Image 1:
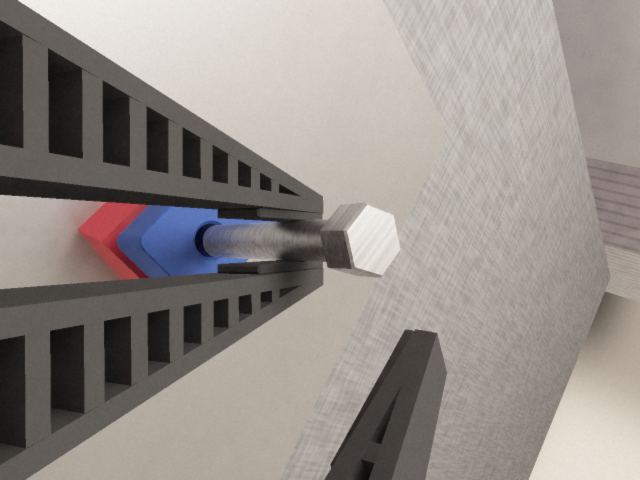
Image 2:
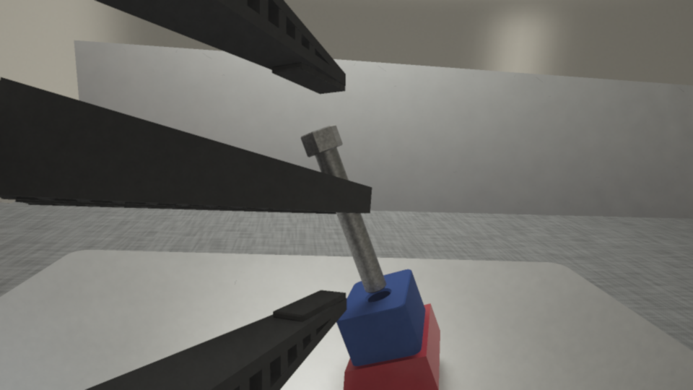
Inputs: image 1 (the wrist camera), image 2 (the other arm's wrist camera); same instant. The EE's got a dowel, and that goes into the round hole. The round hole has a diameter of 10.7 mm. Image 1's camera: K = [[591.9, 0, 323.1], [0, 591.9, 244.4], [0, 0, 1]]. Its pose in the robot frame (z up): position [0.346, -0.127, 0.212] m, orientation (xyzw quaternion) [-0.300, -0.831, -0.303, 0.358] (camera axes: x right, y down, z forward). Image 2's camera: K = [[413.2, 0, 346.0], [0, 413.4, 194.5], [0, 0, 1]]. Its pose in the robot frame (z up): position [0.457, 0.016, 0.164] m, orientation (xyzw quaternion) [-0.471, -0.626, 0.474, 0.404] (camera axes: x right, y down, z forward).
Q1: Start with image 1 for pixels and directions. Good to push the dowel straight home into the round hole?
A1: Yes. It's lined up and straight, so slide it straight in.

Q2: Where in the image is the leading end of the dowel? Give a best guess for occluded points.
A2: (216, 241)

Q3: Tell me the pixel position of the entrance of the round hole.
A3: (211, 240)

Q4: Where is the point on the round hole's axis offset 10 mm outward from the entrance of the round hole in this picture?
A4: (226, 240)

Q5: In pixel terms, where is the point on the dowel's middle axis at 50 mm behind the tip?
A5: (309, 240)

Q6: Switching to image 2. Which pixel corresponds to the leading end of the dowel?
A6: (376, 288)

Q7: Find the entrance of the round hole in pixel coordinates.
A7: (378, 295)

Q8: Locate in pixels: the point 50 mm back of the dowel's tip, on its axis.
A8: (337, 182)

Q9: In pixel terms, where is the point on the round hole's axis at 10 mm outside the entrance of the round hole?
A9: (370, 274)

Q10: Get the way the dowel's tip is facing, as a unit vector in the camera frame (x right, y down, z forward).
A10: [0.34, 0.93, 0.12]

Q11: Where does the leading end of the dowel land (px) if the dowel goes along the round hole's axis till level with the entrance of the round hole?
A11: (378, 294)

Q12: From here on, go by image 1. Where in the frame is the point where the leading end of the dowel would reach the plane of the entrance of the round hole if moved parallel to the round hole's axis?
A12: (212, 241)
